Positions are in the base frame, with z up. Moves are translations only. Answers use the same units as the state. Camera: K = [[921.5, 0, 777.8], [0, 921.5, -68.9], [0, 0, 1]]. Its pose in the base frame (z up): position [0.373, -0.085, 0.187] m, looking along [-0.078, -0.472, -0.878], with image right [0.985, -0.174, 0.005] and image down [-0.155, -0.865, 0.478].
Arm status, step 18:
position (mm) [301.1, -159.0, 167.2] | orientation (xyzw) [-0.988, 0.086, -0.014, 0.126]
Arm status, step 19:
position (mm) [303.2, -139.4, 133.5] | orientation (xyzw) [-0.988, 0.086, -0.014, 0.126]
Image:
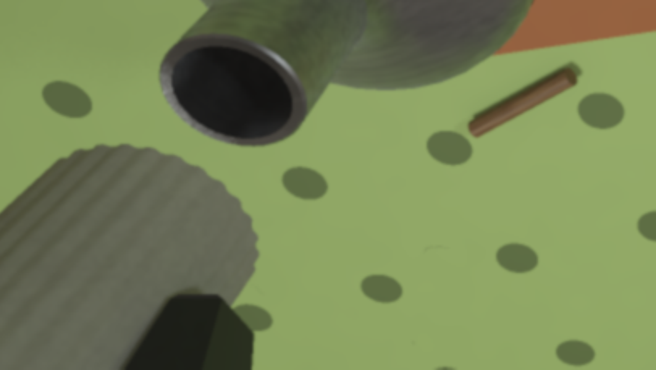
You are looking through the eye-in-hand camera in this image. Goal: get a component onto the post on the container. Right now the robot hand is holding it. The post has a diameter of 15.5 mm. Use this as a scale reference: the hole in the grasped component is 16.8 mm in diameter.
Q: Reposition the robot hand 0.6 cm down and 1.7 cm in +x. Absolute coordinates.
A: [320.2, -139.4, 127.5]
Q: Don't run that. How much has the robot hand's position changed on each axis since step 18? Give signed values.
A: [2.1, 19.6, -33.7]
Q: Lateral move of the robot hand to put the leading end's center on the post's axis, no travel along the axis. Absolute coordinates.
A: [304.3, -136.2, 133.5]
